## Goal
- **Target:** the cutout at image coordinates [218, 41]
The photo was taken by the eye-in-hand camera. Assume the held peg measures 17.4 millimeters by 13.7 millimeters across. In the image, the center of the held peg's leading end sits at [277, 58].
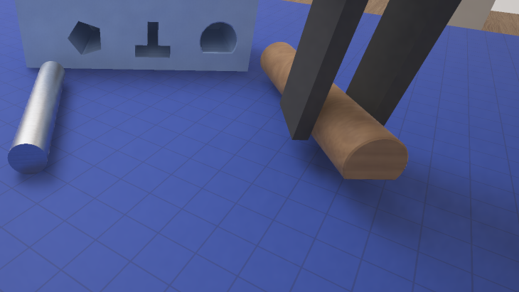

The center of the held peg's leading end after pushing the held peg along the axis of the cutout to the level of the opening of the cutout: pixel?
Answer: [272, 52]
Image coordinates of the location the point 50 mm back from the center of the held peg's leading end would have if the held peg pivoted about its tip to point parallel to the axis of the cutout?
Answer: [314, 103]
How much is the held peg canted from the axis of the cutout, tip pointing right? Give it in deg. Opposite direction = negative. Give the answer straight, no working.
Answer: 1
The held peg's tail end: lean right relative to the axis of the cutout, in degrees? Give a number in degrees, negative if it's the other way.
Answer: -1
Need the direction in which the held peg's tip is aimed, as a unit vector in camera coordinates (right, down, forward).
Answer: [-0.01, -0.49, 0.87]
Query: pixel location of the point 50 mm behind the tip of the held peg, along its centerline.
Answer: [312, 97]
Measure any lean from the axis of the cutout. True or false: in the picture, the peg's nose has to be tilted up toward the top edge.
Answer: True
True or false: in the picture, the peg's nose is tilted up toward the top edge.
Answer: False
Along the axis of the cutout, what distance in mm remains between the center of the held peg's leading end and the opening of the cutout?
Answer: 9.6 mm
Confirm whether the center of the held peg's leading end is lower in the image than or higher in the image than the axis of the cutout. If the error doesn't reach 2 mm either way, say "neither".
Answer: lower
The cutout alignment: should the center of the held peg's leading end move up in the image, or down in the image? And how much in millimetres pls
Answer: up, 6.2 mm
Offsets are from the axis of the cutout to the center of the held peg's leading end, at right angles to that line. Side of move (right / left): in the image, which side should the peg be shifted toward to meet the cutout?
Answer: Left
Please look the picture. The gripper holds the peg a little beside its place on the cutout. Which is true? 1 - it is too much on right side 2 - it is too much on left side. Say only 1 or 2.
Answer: 1
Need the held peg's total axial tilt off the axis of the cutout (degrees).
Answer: 3 degrees
